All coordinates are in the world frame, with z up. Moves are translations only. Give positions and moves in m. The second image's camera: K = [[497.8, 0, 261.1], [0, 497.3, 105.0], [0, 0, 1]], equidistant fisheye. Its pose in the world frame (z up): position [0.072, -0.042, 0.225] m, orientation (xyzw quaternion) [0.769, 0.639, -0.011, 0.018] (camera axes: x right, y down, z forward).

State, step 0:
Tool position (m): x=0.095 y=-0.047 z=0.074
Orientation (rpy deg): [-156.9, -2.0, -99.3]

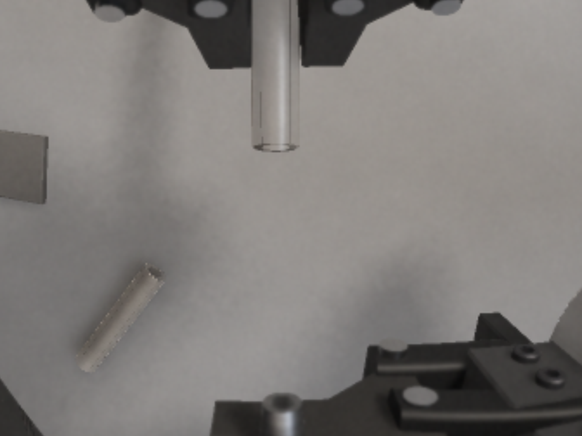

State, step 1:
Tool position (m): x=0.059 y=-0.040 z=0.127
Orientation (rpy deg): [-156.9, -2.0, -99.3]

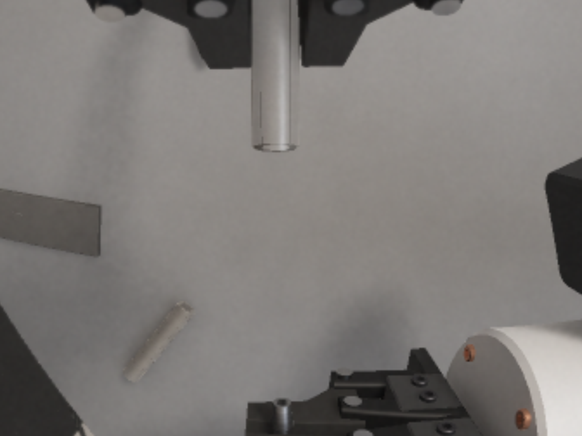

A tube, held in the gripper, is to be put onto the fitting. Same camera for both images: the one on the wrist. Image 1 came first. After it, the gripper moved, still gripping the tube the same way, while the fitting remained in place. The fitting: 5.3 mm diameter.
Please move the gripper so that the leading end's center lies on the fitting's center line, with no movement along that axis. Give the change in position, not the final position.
x=0.000 y=0.001 z=-0.001
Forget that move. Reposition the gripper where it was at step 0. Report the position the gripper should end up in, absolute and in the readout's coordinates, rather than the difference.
x=0.095 y=-0.047 z=0.074
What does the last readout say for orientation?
[-156.9, -2.0, -99.3]
